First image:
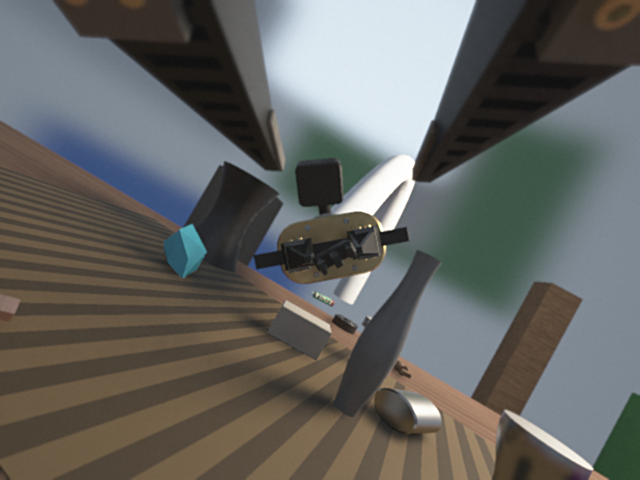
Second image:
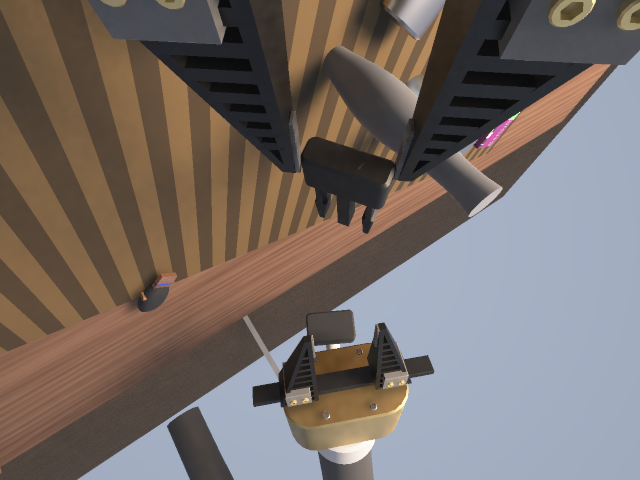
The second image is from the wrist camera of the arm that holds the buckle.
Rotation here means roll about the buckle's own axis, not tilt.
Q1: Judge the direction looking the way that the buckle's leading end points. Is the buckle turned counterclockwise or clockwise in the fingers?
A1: Clockwise
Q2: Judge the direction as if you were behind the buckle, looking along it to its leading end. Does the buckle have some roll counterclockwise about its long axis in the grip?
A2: No
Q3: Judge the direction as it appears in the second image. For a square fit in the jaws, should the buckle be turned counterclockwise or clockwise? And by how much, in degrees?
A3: Counterclockwise, 17°
